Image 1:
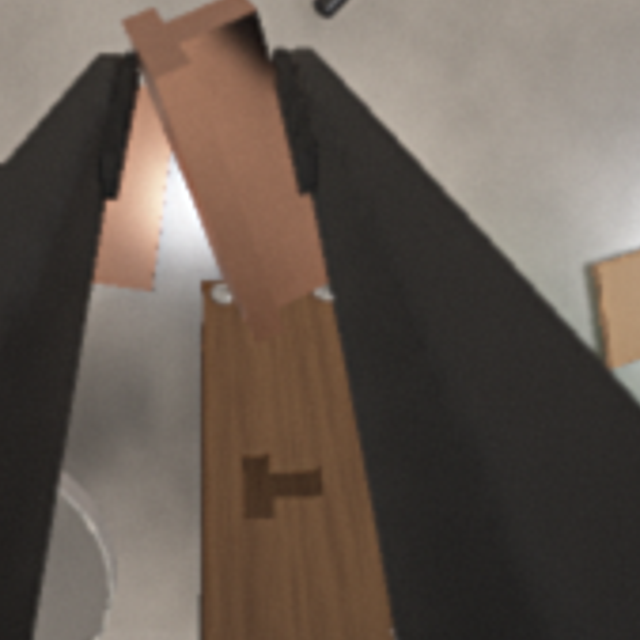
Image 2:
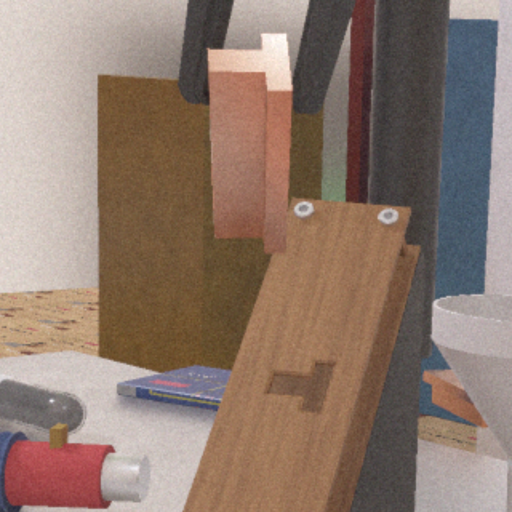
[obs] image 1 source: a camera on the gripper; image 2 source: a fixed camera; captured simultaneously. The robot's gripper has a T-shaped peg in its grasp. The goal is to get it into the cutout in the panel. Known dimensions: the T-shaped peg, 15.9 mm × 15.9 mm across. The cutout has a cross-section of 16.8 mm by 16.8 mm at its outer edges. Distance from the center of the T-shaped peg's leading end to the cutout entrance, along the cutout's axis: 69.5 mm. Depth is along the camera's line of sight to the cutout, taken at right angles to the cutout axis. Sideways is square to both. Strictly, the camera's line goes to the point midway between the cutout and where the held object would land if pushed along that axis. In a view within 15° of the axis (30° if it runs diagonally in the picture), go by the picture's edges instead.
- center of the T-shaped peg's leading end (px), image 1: (282, 290)
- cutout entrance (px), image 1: (281, 482)
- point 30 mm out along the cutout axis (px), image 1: (292, 413)
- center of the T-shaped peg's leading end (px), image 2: (249, 227)
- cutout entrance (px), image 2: (298, 384)
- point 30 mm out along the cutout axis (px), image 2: (272, 323)
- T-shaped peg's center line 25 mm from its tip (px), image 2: (249, 159)
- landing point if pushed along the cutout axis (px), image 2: (313, 384)
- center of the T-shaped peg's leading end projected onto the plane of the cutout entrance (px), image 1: (261, 484)
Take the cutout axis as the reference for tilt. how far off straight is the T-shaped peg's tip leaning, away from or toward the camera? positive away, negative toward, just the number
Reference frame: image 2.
+8°
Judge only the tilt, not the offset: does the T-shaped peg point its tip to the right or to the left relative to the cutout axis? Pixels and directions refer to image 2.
left
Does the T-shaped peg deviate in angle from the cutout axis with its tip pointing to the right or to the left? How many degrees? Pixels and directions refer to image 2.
13 degrees left
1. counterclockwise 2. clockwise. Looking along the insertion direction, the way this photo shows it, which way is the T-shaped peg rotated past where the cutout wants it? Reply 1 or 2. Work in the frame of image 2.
1
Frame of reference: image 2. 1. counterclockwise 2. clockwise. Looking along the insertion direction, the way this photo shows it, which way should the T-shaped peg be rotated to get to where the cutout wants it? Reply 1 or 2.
2
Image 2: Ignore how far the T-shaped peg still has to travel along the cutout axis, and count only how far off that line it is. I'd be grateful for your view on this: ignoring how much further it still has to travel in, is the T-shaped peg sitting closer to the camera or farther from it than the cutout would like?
closer
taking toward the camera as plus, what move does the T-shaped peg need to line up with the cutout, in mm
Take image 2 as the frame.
-2.1 mm
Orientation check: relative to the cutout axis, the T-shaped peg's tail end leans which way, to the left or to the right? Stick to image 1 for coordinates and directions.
left
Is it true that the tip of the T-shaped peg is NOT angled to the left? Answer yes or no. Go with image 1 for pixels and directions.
yes
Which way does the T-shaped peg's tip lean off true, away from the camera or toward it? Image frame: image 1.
Away
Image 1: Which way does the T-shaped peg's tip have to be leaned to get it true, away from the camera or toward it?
Toward
